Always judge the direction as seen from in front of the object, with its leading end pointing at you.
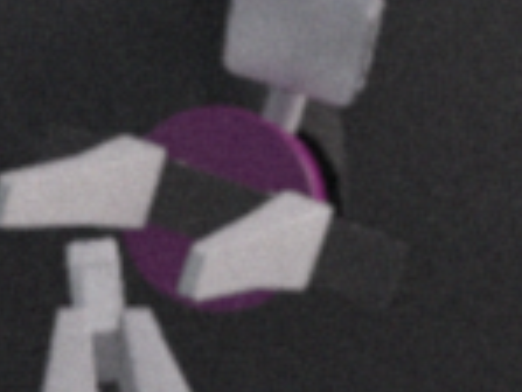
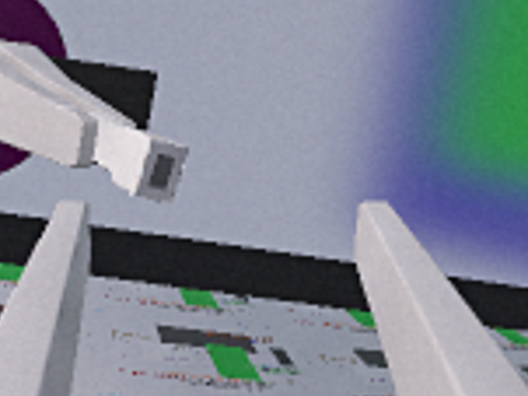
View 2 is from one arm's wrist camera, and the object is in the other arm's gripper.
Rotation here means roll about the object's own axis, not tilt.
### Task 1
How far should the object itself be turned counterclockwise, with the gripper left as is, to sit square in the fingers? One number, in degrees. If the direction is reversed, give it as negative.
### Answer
7
